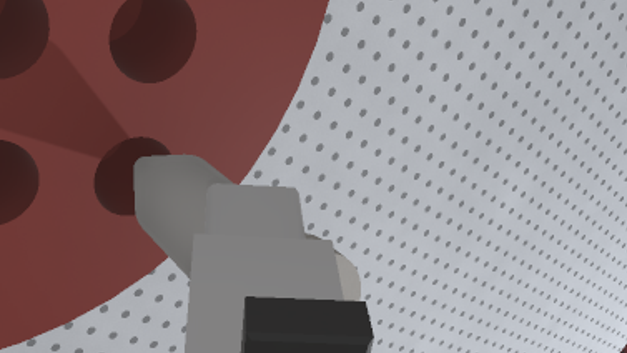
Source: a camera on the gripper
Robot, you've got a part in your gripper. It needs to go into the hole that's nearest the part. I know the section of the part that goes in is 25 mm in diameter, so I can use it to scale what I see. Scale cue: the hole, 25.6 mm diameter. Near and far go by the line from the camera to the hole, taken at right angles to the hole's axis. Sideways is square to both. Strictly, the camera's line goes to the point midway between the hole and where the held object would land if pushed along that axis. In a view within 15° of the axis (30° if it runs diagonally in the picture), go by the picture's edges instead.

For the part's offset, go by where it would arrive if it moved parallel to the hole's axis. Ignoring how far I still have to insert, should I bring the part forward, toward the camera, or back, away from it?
I should bring it back.
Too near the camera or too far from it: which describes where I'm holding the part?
Too near the camera.
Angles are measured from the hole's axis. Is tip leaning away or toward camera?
away
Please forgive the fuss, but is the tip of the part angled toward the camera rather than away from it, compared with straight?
No
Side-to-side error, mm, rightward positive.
4.0 mm
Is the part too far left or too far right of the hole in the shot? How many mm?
Right, 4.0 mm
